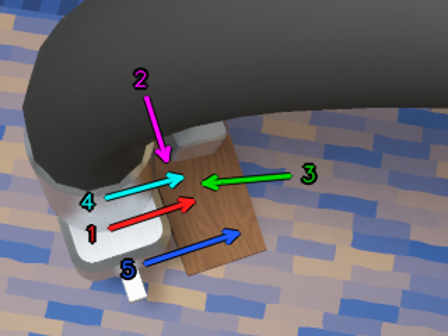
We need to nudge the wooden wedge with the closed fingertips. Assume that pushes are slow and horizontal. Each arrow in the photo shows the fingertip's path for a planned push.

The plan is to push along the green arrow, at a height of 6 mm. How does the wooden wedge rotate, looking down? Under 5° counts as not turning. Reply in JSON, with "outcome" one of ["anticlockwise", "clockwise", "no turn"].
{"outcome": "no turn"}
